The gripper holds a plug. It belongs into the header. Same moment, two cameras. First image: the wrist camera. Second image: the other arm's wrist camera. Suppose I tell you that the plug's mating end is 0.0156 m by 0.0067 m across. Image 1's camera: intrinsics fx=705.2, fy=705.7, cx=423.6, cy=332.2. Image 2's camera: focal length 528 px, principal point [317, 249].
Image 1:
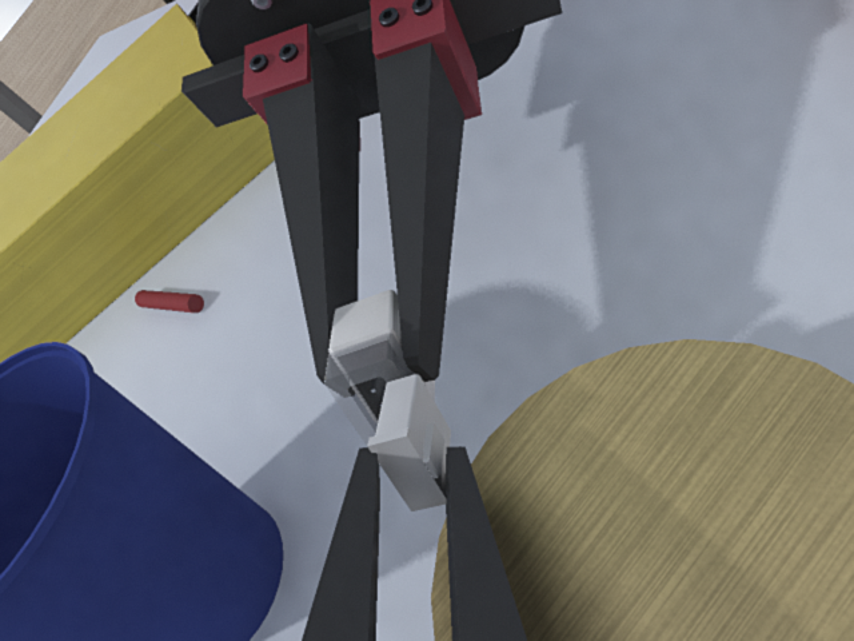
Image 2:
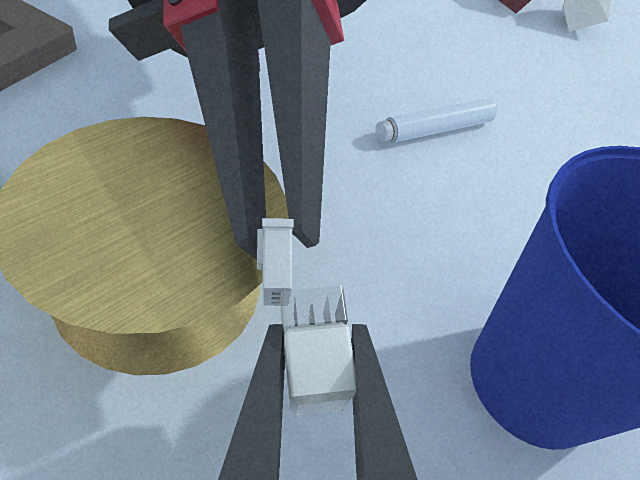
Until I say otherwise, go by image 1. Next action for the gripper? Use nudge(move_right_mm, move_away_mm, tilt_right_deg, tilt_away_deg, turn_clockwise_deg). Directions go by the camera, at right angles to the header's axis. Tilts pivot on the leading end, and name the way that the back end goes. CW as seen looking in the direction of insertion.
nudge(-7.0, 3.2, 7, 1, 2)
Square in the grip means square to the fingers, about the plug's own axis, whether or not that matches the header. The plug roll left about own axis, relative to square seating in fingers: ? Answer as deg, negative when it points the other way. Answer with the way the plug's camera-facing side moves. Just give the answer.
25
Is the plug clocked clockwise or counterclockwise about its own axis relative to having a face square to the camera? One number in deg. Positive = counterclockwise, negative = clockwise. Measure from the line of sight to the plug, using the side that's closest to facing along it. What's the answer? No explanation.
31
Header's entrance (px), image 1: [382, 410]
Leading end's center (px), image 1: [419, 407]
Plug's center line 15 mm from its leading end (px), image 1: [410, 466]
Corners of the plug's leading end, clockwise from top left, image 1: [385, 382], [418, 372], [452, 431], [420, 439]
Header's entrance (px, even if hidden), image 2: [309, 304]
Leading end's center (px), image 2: [276, 298]
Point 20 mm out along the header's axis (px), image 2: [300, 228]
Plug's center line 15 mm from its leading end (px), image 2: [277, 239]
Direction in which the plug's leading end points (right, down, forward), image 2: [0.02, 0.94, -0.34]
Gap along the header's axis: 2 mm
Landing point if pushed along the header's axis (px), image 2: [277, 307]
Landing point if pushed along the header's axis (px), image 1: [419, 399]
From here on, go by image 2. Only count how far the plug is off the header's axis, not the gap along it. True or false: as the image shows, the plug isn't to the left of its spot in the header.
False
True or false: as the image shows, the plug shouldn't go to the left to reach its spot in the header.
True
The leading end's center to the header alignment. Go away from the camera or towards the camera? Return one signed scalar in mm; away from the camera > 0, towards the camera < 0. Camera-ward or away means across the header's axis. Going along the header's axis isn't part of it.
0
